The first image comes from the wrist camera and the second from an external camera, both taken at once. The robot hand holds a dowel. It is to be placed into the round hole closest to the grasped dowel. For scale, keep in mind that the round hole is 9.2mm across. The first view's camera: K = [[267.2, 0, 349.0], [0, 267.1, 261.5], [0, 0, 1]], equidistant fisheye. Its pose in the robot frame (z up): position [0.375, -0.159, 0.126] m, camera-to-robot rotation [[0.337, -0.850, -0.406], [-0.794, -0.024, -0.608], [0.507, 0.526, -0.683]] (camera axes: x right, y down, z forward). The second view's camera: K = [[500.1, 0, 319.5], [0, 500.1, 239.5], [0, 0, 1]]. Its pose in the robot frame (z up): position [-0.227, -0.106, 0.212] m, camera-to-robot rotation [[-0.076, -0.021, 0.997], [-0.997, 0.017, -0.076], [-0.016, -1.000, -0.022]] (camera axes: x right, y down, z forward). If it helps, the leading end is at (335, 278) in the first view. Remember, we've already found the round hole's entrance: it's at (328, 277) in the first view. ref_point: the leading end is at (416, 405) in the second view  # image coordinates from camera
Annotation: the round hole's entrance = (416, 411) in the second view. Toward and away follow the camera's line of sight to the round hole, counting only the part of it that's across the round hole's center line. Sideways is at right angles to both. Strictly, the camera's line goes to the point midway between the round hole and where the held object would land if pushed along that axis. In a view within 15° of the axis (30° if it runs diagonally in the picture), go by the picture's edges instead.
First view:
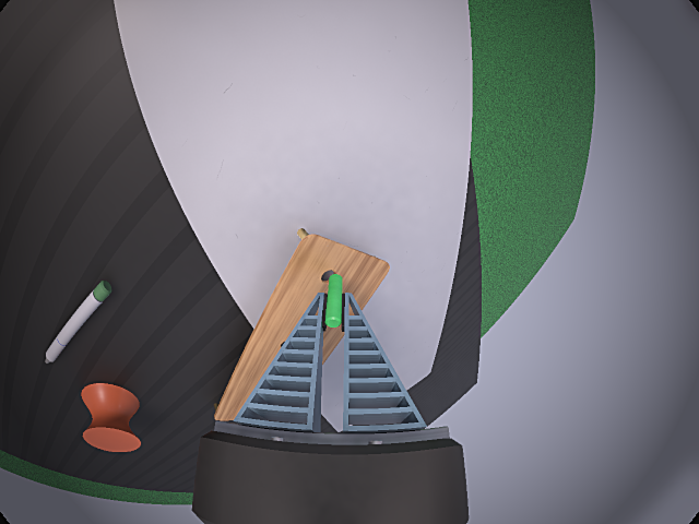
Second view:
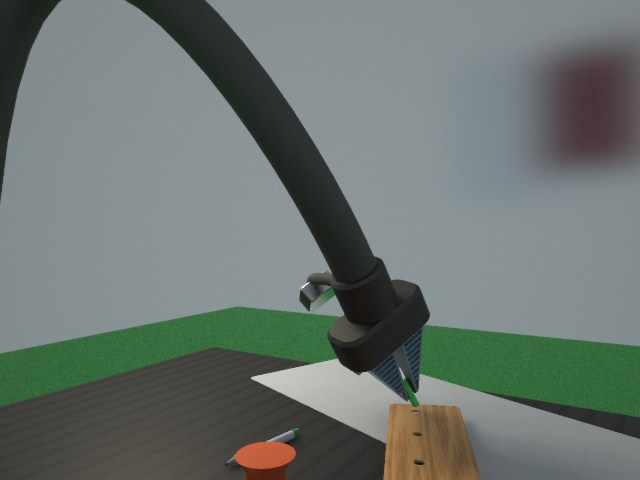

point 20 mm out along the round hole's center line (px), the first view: (344, 297)
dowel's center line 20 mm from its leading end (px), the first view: (334, 302)
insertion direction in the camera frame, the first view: [-0.51, -0.53, 0.68]
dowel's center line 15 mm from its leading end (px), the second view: (410, 394)
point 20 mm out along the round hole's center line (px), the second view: (415, 392)
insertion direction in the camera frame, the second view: [0.02, 1.00, 0.02]
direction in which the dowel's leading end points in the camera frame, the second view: [0.48, 0.85, 0.22]
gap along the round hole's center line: 5.6 mm
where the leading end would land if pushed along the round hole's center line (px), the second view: (416, 410)
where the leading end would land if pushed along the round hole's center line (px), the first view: (331, 273)
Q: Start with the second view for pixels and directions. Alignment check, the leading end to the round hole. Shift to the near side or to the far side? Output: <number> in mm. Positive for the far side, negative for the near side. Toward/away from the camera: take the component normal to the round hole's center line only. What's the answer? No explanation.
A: -3.0
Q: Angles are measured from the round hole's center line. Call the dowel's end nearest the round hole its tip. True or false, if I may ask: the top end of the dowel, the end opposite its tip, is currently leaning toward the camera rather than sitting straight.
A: True
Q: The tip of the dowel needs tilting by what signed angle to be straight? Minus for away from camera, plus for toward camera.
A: +18°
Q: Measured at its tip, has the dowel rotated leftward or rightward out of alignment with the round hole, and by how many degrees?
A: Rightward, 25°
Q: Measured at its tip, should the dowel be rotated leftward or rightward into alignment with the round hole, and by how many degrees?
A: Leftward, 25°
